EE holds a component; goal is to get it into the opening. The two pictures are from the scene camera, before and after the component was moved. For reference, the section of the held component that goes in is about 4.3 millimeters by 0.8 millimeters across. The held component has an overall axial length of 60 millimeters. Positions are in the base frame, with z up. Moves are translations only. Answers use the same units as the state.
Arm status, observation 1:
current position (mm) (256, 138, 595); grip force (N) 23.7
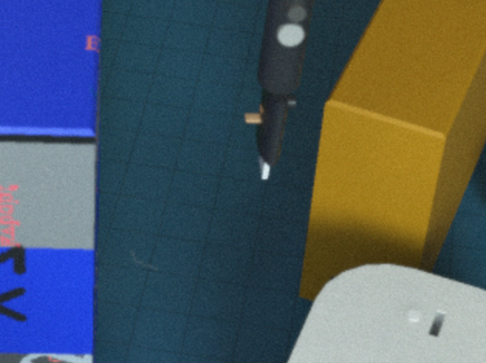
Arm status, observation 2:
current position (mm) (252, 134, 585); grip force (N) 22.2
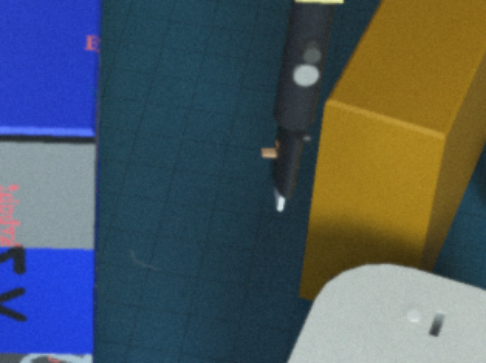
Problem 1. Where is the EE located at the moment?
(252, 134, 585)
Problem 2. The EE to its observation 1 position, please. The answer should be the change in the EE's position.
(4, 4, 10)
